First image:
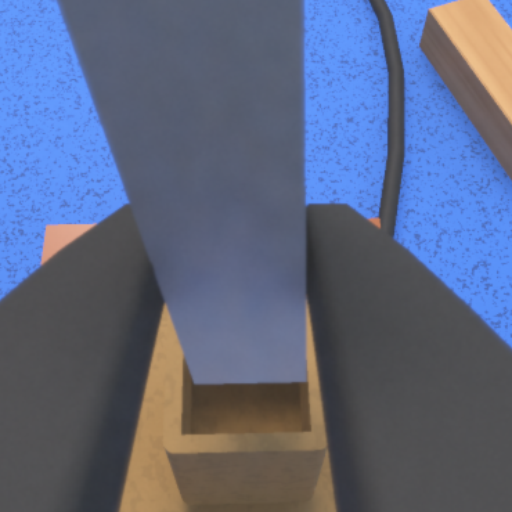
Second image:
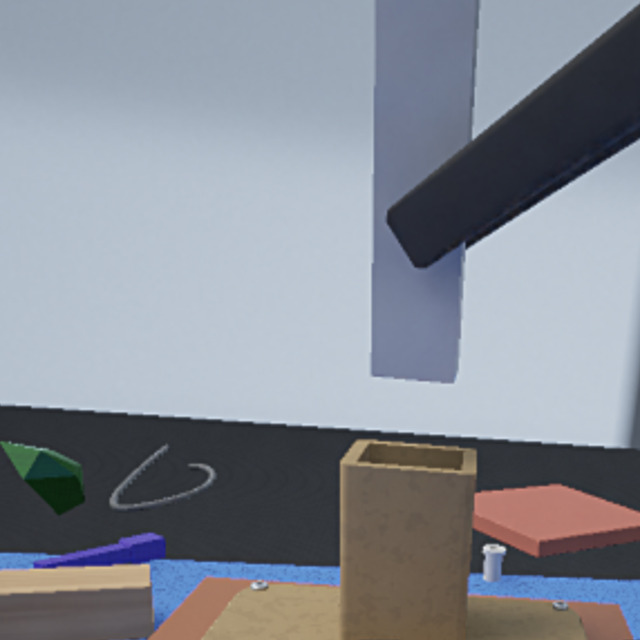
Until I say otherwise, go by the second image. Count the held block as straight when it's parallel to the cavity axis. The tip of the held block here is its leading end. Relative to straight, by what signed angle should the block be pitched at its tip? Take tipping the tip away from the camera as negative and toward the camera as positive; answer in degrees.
+3°

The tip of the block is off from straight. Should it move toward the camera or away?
toward

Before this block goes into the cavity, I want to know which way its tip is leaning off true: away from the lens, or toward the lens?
Away from the lens

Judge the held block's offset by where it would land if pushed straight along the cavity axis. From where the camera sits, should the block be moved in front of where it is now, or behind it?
in front

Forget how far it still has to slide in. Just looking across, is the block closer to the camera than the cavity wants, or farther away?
farther away

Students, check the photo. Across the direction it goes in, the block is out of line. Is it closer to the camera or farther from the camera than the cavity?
Farther
